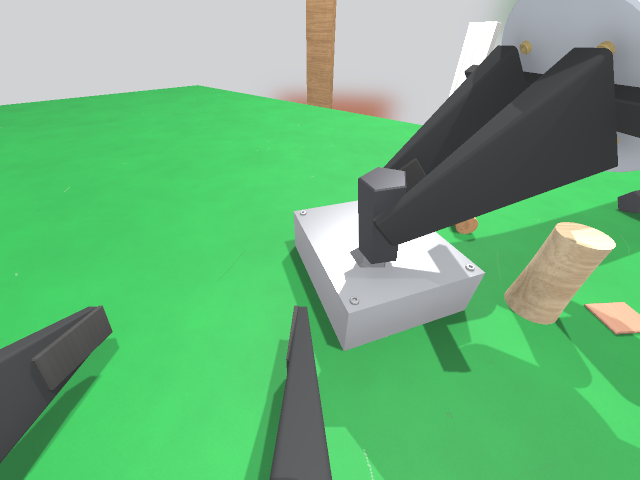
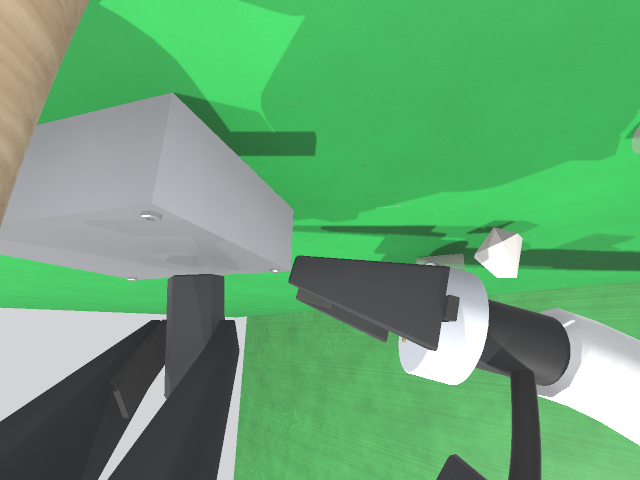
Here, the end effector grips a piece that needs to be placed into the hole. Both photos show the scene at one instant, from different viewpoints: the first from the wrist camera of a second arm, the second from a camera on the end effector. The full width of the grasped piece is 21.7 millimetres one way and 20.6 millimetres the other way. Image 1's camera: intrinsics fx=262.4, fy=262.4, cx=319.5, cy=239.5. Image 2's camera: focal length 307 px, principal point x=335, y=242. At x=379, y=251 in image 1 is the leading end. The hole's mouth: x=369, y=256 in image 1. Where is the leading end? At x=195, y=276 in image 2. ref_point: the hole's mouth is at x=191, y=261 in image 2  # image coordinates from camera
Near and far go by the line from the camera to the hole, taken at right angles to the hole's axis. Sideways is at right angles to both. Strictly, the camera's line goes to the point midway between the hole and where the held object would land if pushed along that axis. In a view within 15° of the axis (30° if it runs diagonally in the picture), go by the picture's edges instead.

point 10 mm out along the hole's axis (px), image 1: x=371, y=242
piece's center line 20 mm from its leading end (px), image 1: x=381, y=222
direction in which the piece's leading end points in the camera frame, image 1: [0.10, 0.74, 0.66]
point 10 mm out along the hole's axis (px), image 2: x=188, y=285
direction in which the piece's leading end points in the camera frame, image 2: [-0.07, -0.98, 0.17]
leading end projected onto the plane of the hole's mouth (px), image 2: x=197, y=259
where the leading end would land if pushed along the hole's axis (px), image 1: x=377, y=260
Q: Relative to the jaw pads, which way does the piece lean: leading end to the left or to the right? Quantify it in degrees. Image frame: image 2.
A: left, 4 degrees
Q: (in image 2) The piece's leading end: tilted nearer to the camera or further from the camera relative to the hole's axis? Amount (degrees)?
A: nearer, 5 degrees
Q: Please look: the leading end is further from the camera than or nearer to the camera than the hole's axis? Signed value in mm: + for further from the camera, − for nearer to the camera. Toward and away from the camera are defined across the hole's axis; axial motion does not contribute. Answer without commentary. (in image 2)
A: -5
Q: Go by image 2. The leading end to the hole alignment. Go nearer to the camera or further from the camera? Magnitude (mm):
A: further, 5 mm
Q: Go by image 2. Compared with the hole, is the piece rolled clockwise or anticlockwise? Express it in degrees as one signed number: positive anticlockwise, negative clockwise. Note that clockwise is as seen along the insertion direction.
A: 3
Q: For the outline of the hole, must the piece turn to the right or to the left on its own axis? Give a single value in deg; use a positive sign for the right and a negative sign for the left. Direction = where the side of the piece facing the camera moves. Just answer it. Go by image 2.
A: 3
